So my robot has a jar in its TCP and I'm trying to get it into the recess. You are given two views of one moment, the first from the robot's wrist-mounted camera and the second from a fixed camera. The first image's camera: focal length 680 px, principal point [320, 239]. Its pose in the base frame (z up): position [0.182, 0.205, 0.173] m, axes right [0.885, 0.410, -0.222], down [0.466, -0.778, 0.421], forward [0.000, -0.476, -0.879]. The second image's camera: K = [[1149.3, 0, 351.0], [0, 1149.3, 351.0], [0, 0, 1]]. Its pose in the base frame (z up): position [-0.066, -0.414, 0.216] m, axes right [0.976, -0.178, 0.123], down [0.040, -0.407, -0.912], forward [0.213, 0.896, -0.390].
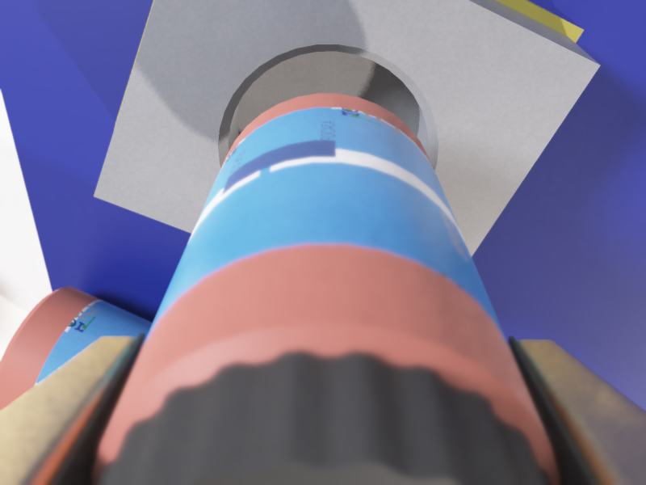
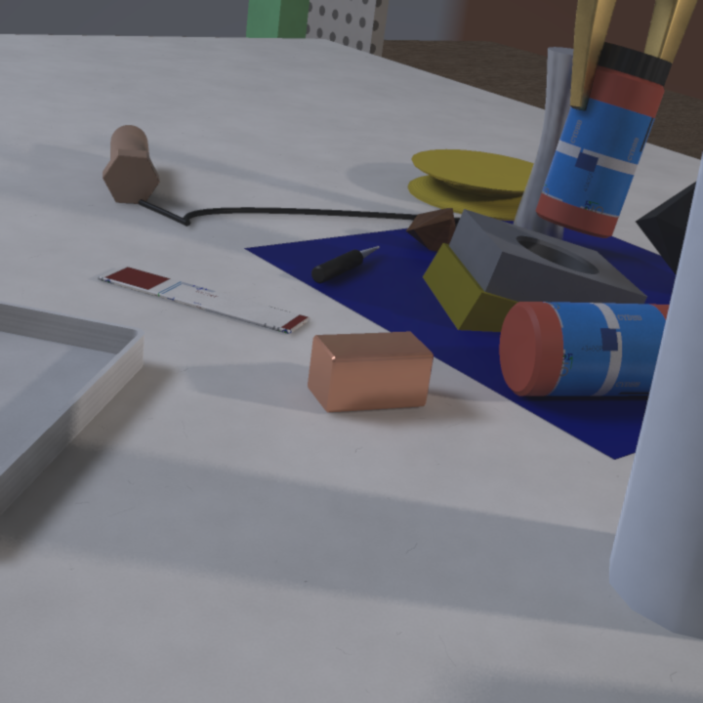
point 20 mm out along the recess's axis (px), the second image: [572, 221]
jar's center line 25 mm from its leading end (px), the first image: [326, 253]

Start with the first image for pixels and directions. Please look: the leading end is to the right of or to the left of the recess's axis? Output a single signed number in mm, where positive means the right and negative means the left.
-0.1
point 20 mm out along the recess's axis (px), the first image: [327, 196]
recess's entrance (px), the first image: [328, 154]
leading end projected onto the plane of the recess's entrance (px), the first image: [327, 161]
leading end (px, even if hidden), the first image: [327, 198]
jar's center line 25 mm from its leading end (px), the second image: [588, 181]
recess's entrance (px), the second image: [557, 254]
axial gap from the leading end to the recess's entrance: 17.6 mm
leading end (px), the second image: [572, 226]

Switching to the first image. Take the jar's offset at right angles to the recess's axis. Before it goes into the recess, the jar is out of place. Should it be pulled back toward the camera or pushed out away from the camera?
Pulled back

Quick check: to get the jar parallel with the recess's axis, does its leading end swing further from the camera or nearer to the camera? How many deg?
nearer, 6 degrees

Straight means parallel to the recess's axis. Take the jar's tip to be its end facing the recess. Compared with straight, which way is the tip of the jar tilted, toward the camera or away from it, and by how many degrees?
Away from the camera, 6°
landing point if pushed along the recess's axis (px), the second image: [559, 255]
